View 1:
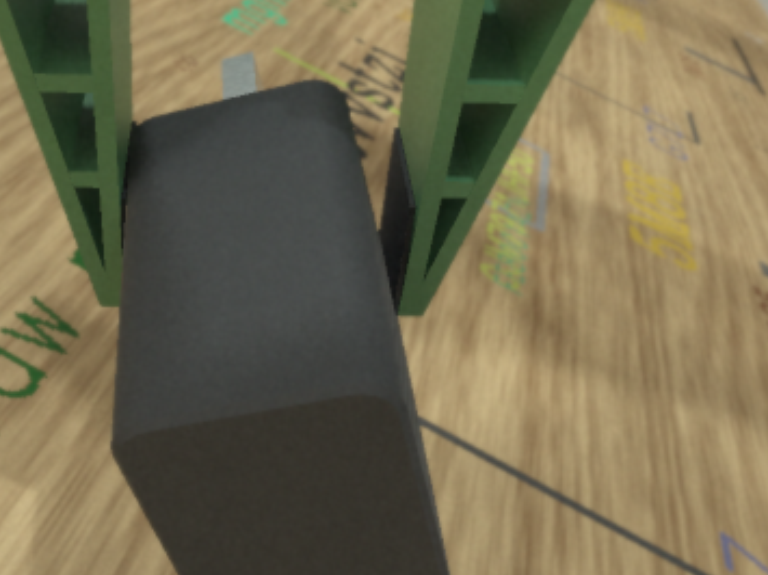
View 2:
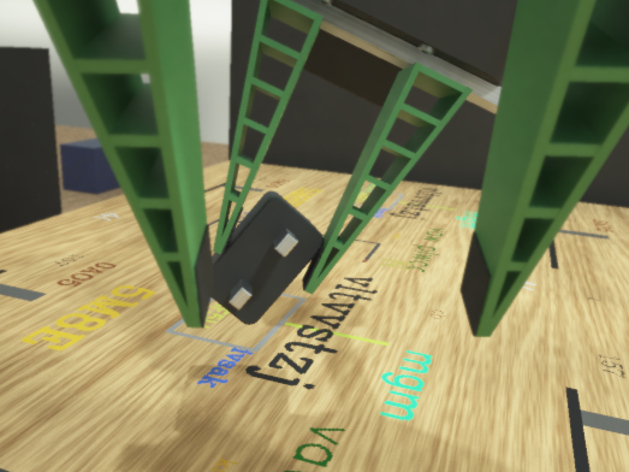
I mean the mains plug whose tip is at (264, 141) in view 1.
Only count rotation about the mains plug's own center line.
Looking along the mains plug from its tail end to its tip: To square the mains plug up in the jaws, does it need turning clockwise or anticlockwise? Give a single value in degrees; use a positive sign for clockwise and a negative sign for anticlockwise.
17

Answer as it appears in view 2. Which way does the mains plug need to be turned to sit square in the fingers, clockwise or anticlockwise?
Anticlockwise

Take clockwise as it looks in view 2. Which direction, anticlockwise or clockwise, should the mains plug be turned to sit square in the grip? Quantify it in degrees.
Anticlockwise, 17°
